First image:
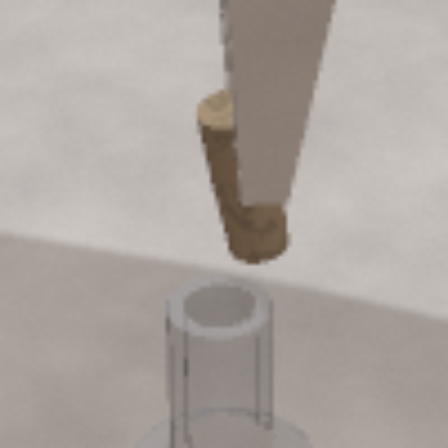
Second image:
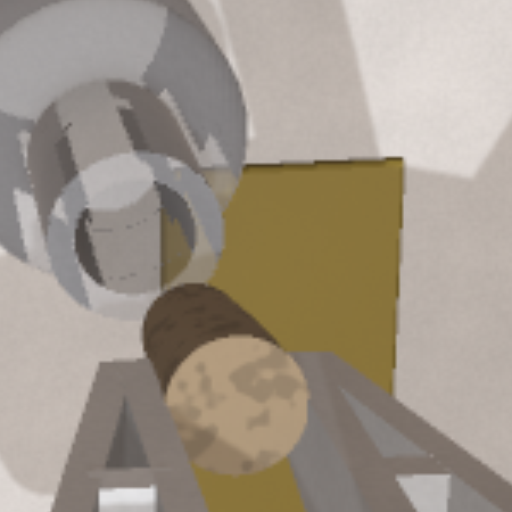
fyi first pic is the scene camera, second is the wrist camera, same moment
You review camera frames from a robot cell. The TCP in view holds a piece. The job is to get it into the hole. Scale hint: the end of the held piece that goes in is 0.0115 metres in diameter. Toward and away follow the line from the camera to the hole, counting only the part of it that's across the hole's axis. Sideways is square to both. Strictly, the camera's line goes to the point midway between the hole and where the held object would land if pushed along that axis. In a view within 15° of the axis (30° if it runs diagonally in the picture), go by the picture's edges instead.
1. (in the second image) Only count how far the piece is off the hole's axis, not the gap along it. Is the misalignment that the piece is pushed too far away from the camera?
Yes
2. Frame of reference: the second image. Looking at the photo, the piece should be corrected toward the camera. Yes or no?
Yes
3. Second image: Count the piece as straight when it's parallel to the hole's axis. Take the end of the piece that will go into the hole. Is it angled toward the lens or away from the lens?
Away from the lens
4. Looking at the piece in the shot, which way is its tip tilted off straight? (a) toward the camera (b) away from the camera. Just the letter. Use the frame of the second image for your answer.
b
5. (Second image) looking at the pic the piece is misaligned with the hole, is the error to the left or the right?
to the right
